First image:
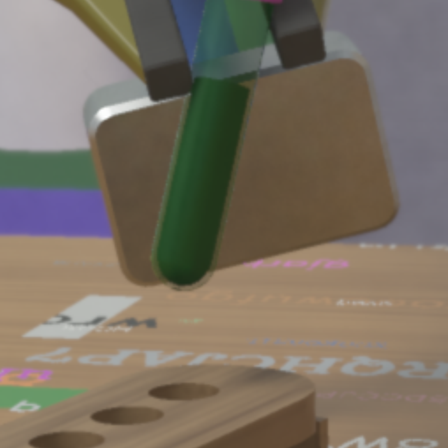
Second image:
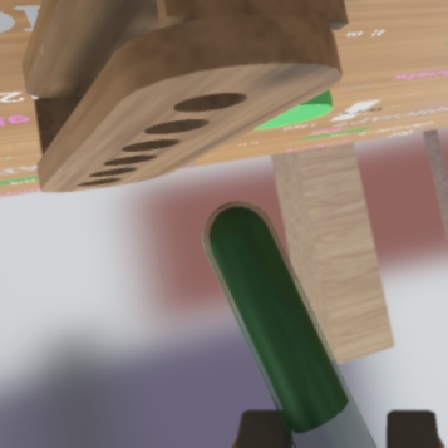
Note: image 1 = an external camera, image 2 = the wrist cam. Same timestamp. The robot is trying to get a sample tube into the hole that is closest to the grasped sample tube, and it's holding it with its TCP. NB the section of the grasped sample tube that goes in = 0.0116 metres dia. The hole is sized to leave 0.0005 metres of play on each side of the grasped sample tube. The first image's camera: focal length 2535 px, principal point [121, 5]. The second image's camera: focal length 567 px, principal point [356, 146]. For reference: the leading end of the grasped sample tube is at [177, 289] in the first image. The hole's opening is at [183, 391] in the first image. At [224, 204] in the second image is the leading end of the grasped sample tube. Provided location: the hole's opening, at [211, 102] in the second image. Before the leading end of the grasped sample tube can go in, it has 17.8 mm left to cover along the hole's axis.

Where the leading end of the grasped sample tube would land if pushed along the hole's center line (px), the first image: [180, 389]
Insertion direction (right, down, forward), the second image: [-0.20, -0.97, 0.10]
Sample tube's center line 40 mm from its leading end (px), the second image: [328, 431]
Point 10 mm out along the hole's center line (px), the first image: [181, 335]
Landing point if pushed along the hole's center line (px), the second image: [206, 101]
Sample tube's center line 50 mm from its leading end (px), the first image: [238, 10]
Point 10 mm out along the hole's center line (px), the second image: [221, 159]
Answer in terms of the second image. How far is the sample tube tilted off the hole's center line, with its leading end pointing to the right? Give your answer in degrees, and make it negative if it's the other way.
-14.1
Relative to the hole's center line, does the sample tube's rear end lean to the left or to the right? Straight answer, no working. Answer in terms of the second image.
Right
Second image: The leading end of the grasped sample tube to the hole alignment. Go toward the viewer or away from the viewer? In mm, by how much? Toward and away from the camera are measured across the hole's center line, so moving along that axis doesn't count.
Away, 1.8 mm
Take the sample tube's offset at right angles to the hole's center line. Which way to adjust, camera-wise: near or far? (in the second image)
Far.
